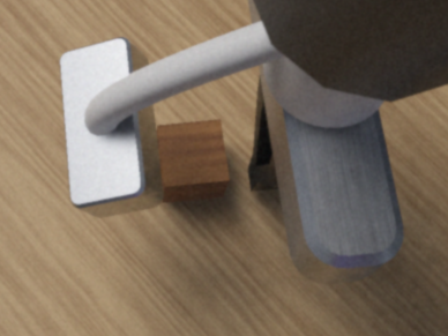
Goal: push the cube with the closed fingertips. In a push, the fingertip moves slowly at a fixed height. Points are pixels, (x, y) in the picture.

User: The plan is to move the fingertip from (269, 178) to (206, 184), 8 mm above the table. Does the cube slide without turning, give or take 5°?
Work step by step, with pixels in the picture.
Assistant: In the picture, it goes mostly left.
The center of mass is at (190, 161). Projected to the push's height, it's at (189, 166).
The push's line passes below the center of mass.
Pushing left, below the center of mass, turns it clockwise.
Answer: No
